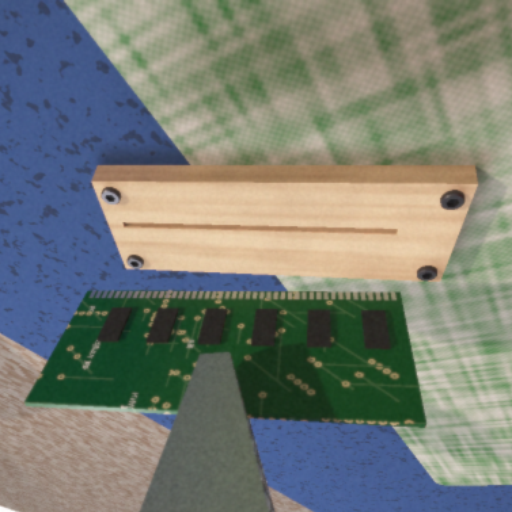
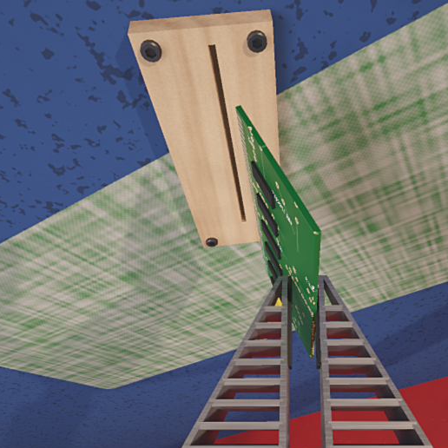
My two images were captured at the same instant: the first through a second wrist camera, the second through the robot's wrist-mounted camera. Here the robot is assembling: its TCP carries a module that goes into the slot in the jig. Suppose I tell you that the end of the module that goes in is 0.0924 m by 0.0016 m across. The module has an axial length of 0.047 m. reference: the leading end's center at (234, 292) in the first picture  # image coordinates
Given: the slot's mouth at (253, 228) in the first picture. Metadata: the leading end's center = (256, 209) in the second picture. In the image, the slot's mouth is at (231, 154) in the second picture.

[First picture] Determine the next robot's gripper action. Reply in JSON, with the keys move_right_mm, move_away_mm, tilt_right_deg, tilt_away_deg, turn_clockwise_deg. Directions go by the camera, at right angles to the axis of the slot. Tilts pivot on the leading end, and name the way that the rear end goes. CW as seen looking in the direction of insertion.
{"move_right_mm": 2.8, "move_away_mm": 7.3, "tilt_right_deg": 1, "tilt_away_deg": 18, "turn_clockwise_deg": 2}
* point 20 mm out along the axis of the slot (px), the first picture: (246, 274)
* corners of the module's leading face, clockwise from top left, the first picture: (94, 290), (391, 291), (390, 296), (96, 294)
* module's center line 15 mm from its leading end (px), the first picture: (228, 324)
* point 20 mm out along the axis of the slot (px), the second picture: (234, 189)
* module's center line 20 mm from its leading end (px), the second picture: (278, 249)
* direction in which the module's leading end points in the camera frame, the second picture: [-0.43, -0.76, 0.49]
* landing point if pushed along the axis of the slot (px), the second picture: (249, 150)
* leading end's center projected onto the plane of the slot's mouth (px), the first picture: (247, 211)
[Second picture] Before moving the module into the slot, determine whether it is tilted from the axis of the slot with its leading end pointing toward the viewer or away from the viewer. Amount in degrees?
1° toward
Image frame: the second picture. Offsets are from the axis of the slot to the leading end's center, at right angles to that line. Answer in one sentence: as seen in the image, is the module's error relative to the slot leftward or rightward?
Its error is rightward.
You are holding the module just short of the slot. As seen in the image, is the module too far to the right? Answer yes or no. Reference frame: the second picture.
Yes
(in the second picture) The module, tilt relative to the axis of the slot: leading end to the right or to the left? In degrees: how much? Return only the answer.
18° left
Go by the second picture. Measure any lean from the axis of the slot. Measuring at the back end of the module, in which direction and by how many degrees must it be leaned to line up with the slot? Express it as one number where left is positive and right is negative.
+18°
